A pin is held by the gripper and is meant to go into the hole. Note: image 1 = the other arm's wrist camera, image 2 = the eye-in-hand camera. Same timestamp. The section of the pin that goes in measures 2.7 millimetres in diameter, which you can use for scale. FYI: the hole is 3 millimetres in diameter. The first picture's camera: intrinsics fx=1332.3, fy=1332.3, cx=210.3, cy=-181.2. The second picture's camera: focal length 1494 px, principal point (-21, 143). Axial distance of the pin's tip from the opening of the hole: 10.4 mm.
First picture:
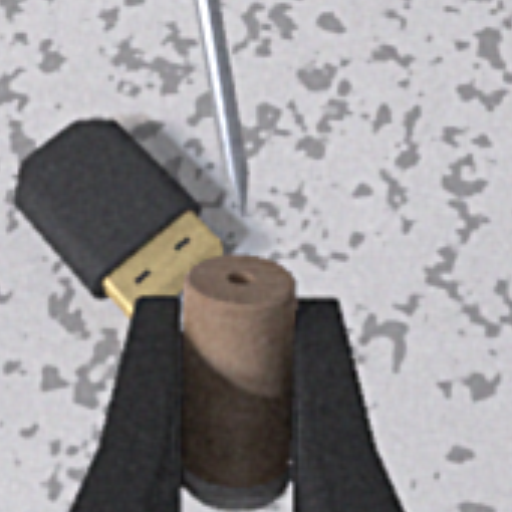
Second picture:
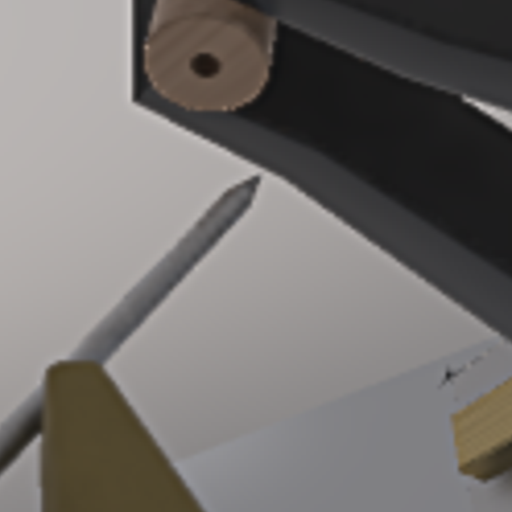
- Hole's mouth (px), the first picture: (240, 278)
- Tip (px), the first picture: (243, 216)
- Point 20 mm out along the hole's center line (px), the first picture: (245, 97)
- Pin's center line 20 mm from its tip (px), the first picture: (210, 18)
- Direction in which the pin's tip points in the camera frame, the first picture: [0.17, 0.95, -0.25]
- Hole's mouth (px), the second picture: (205, 65)
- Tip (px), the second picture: (260, 175)
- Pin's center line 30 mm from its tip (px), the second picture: (72, 374)
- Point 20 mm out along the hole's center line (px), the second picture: (175, 204)
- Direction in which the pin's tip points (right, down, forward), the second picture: [0.61, -0.52, 0.59]
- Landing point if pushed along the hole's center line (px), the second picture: (270, 105)
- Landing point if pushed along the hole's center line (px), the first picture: (240, 313)

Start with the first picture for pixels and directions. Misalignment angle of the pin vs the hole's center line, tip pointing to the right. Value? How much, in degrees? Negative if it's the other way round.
+12

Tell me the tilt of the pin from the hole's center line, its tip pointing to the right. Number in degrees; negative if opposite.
+12

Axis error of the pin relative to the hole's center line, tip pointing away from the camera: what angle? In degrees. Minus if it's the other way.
-21

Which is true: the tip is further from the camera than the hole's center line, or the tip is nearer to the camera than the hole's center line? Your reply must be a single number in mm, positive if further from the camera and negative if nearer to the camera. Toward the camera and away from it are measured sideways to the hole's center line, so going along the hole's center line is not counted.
-7.8

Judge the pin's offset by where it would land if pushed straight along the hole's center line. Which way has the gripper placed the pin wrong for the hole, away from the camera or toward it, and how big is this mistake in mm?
Toward the camera, 7.8 mm.
